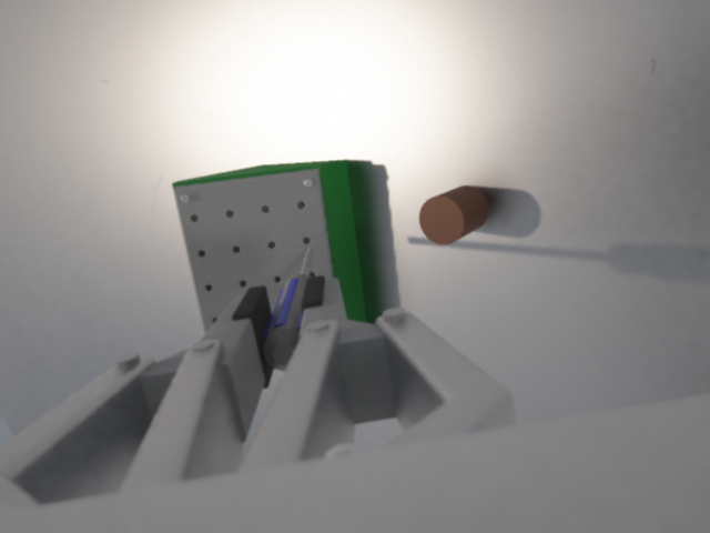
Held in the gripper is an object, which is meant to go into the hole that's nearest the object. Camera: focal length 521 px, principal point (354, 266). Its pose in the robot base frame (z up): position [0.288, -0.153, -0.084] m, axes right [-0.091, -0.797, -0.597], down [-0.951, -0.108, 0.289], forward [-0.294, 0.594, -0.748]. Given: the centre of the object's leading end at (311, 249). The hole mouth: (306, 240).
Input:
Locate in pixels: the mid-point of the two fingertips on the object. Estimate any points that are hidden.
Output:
(292, 314)
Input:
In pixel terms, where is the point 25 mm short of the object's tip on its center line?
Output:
(308, 261)
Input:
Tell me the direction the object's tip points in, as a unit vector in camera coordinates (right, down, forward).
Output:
[-0.03, -0.23, 0.97]
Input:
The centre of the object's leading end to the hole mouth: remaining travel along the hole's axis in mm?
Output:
Hard to tell when looking along the axis: probably 1 to 27 mm. A side view would help.
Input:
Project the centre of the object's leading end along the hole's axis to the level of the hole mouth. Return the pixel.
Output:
(312, 245)
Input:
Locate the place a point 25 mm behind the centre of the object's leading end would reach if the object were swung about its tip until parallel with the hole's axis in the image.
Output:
(307, 263)
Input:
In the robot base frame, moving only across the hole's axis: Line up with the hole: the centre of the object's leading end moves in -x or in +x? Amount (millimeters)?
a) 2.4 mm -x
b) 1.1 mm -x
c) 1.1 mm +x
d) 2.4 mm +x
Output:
d
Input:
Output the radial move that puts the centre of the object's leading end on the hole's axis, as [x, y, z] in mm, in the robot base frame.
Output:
[2.4, 1.8, 1.4]
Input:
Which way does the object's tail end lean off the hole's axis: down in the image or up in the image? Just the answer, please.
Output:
Up
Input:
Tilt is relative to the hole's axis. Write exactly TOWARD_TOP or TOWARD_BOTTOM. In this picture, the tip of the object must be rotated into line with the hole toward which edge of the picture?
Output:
TOWARD_TOP
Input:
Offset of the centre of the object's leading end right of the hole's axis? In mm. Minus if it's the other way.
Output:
2.5
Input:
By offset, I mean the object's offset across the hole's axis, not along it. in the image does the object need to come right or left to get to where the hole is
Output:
left
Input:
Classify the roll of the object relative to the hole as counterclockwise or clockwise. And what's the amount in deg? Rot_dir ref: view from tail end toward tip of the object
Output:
Can't tell exactly from this view: somewhere between 19 deg clockwise and 18 deg counterclockwise. A closer look or another angle would help.
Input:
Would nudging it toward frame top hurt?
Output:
No
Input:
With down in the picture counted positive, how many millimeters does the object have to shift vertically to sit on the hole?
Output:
-2.2 mm
